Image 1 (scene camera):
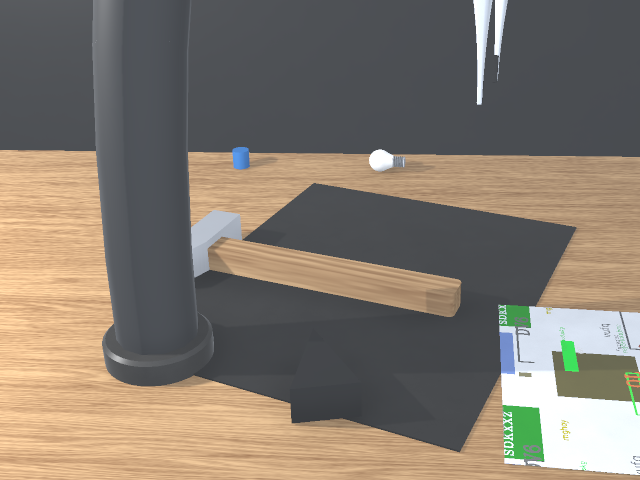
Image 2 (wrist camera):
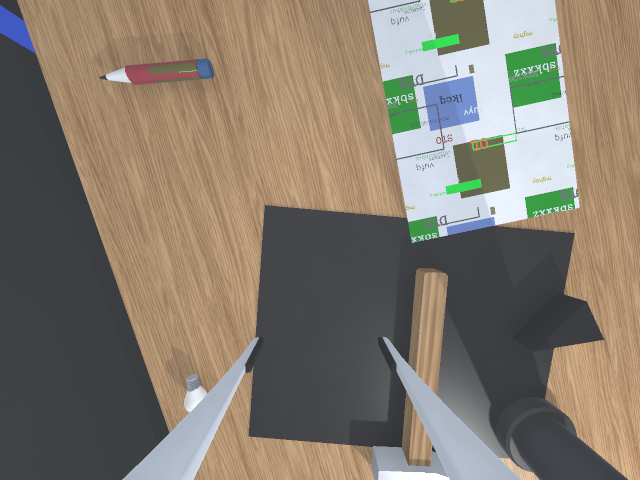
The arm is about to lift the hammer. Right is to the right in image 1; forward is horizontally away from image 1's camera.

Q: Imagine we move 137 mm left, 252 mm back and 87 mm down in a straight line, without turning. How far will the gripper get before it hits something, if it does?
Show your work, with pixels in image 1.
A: Path of the gripper's tip: (487, 92) to (351, 317)
Height above the table: 158 mm to 71 mm
Nothing is in the way.
Answer: All the way
